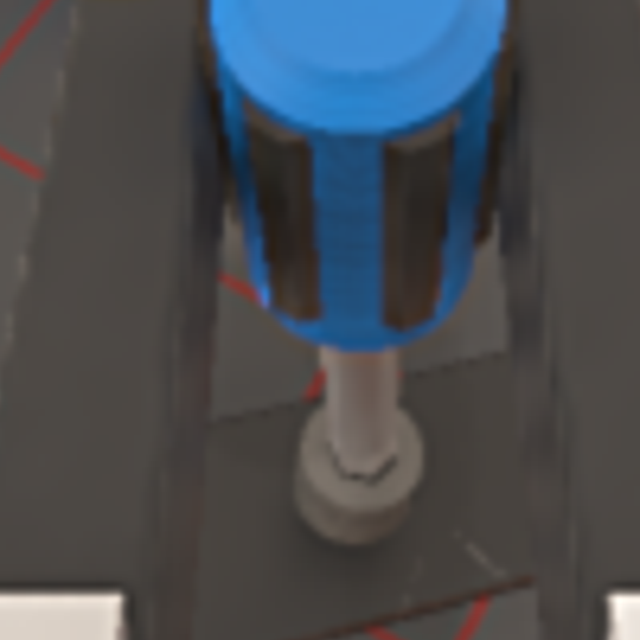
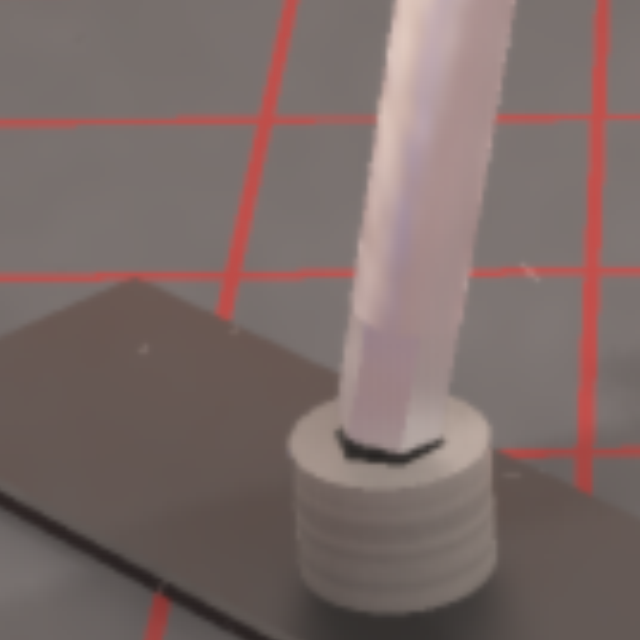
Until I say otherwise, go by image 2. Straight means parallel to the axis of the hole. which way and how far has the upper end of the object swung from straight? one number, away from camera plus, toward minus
-3°

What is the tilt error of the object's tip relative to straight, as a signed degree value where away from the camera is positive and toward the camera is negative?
+3°

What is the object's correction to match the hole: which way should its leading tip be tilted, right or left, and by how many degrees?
Right, 11 degrees

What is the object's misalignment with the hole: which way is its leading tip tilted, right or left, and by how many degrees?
Left, 11 degrees

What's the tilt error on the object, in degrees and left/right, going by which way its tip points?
11° left
